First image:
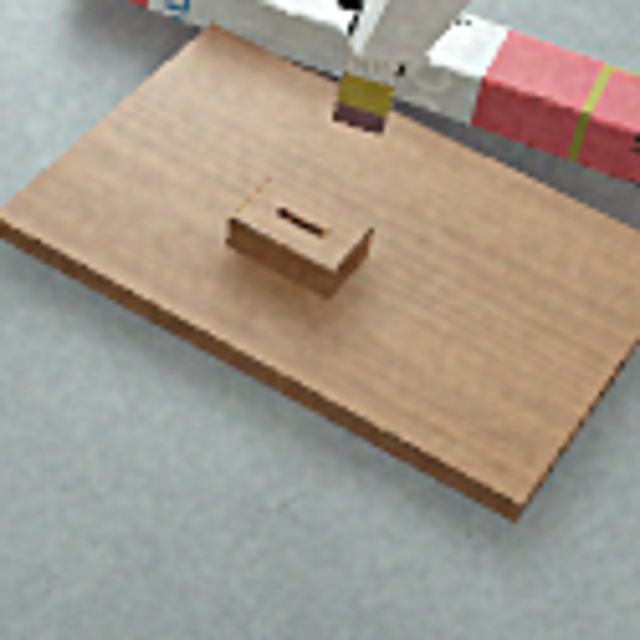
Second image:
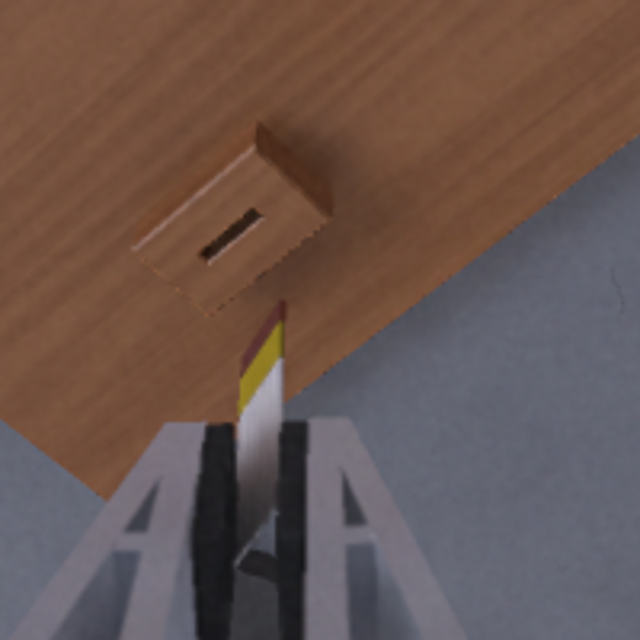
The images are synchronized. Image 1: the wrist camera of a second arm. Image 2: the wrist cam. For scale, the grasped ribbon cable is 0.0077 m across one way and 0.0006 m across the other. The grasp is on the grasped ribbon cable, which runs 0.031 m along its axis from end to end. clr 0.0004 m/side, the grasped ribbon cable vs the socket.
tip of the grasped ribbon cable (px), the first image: [357, 127]
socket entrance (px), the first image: [301, 222]
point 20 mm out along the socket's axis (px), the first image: [316, 130]
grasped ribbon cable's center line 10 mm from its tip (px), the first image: [368, 78]
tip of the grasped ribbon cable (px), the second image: [263, 329]
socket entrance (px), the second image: [230, 236]
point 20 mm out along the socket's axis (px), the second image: [214, 335]
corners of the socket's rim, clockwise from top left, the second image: [199, 254], [253, 209], [262, 217], [208, 262]
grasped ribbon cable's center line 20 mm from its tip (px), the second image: [259, 454]
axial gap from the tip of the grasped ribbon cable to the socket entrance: 25.0 mm
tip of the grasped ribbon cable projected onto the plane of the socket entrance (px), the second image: [278, 203]
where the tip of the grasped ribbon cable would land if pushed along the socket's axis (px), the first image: [336, 243]
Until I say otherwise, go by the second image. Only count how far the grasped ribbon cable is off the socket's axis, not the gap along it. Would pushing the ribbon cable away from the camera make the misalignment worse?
No
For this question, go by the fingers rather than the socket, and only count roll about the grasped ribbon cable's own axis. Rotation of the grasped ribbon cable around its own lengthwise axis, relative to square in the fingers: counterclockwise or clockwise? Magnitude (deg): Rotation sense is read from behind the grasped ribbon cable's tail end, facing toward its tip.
32 deg clockwise
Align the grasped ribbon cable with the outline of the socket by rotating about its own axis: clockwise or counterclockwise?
clockwise
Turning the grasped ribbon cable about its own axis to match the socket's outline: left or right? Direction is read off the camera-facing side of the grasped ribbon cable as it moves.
right
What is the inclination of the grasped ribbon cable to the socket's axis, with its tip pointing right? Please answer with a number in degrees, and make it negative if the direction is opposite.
-2
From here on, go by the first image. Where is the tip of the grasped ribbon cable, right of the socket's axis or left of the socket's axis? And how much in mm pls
5.9 mm right
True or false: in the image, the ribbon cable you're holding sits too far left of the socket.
False
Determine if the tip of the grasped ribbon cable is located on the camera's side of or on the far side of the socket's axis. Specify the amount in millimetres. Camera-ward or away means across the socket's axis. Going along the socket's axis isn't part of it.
3.4 mm to the camera's side
